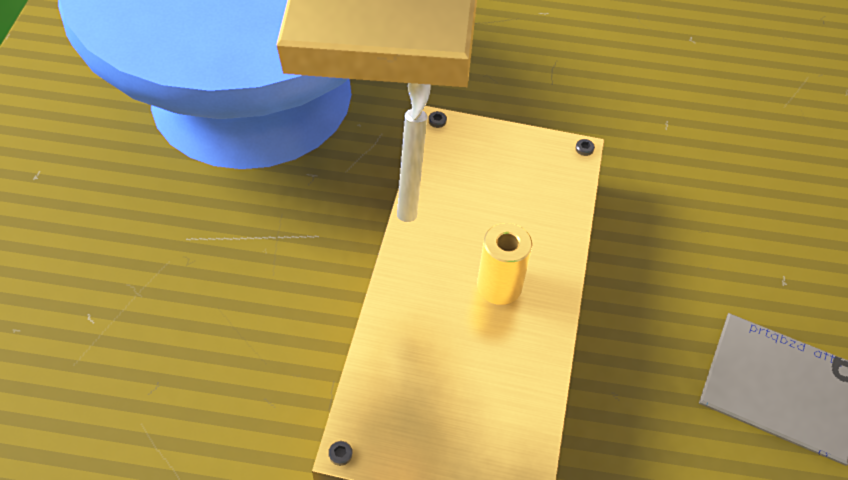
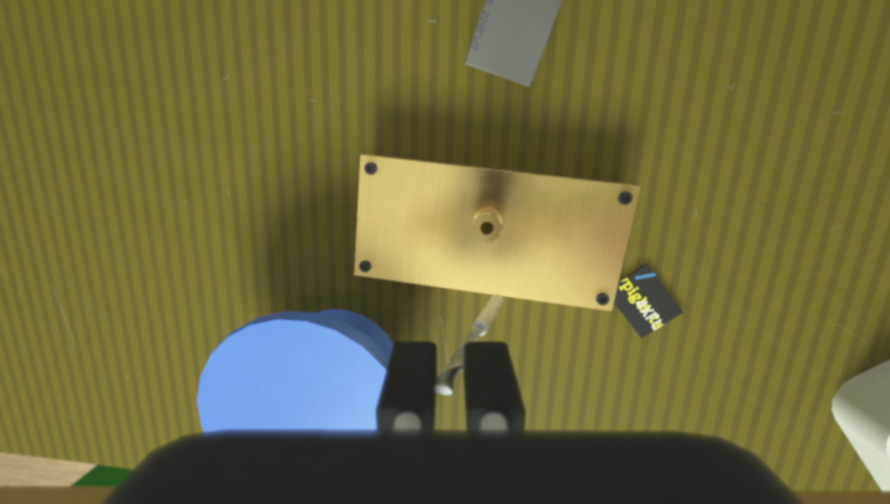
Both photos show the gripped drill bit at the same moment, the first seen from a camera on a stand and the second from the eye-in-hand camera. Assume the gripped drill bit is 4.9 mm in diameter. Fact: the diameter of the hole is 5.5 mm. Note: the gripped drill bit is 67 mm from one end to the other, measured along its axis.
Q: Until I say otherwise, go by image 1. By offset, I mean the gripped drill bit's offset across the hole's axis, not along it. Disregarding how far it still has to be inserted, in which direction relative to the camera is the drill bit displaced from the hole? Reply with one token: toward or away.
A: toward
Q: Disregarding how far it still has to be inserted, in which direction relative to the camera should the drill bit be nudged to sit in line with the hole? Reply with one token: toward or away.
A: away
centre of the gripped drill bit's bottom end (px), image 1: (406,216)
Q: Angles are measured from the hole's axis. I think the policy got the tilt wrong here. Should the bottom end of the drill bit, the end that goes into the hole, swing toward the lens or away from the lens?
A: away
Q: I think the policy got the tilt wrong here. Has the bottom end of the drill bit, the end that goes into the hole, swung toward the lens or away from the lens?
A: toward
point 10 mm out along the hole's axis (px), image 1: (512,218)
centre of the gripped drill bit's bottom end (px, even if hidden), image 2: (497,299)
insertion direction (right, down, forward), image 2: [0.11, -0.24, 0.96]
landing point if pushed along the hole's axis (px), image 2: (496,289)
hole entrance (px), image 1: (508,241)
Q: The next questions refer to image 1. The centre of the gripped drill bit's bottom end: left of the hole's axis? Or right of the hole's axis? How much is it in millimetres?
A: left, 25.5 mm
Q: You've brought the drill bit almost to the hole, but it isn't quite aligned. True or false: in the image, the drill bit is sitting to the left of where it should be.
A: True
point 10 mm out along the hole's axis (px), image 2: (486,232)
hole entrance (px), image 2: (486,228)
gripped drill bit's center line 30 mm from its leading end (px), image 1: (416,114)
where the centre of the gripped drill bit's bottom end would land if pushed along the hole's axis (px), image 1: (405,245)
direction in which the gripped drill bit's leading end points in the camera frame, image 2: [0.31, -0.21, 0.93]
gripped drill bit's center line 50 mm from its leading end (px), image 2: (462,356)
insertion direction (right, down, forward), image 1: [-0.04, 0.58, 0.82]
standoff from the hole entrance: 12.1 mm
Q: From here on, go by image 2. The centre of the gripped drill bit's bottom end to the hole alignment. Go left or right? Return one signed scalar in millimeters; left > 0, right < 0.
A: 4.7
